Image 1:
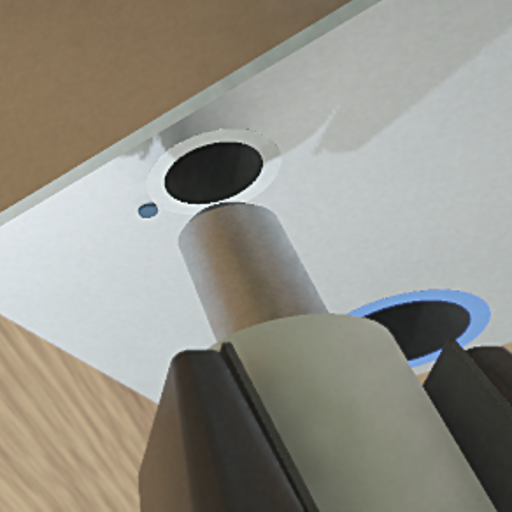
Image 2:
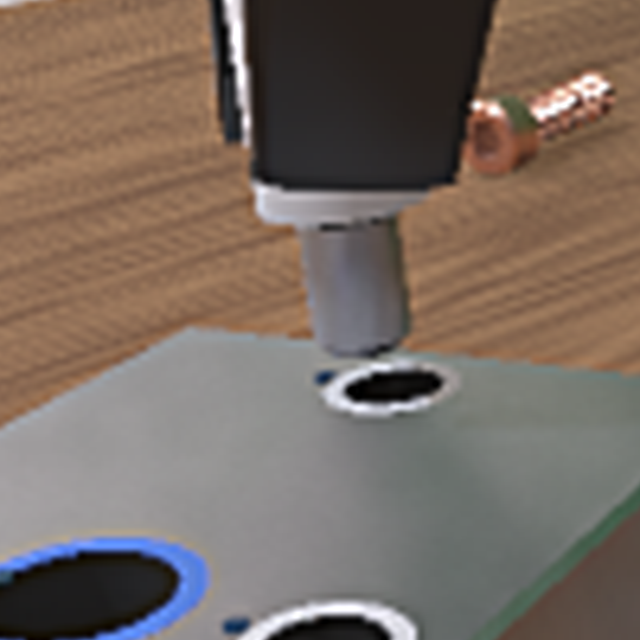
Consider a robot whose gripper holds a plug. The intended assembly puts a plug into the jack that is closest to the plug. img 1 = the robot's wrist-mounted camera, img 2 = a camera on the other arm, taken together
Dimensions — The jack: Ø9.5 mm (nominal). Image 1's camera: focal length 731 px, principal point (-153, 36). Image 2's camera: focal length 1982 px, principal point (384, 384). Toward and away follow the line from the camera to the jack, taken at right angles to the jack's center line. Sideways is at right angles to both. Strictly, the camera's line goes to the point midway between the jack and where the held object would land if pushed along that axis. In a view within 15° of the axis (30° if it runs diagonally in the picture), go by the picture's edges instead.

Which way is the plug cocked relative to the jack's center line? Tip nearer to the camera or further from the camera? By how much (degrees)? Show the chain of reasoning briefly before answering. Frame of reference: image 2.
Tip at (365, 347)
10 mm back along its center line: (351, 243)
If it were straight, that would be at (352, 242)
The difference has a component of 0.1 px further from the camera
At about 3.07 px/mm, that's 0.1 / 3.07 = 0.0 mm
Its tail end leans asin(0.0 / 10) = 0° that way
So: 0°

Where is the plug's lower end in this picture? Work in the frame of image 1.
(222, 221)

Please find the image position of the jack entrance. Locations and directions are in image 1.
(212, 173)

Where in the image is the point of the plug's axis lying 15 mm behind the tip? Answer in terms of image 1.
(294, 376)

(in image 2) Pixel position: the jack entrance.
(393, 386)

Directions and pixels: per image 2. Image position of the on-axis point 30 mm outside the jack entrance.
(356, 65)

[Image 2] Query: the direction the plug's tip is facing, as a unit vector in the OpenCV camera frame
[0.13, 0.93, 0.34]

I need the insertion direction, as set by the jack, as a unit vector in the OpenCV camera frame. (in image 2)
[0.11, 0.93, 0.34]

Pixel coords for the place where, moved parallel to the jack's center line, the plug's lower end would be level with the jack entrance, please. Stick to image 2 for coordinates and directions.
(370, 390)

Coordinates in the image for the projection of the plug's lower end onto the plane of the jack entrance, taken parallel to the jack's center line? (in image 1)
(205, 187)

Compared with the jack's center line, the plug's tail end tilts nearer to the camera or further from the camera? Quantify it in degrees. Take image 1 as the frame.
1° further
